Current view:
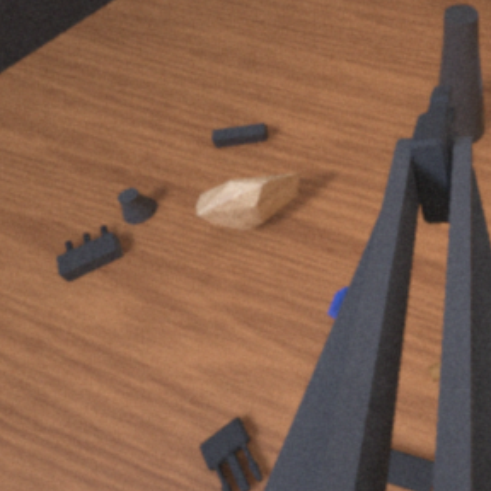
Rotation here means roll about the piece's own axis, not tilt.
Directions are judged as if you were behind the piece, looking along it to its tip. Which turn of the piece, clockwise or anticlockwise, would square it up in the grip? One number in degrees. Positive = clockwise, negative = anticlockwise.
+4

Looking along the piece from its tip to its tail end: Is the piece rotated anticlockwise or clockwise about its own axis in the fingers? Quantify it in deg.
Clockwise, 4 degrees

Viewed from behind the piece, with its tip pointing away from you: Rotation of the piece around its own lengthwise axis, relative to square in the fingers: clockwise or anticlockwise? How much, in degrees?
Anticlockwise, 4 degrees

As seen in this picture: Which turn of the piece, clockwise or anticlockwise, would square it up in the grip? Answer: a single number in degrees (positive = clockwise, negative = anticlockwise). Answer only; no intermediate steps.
+4

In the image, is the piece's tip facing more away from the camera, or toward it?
Away
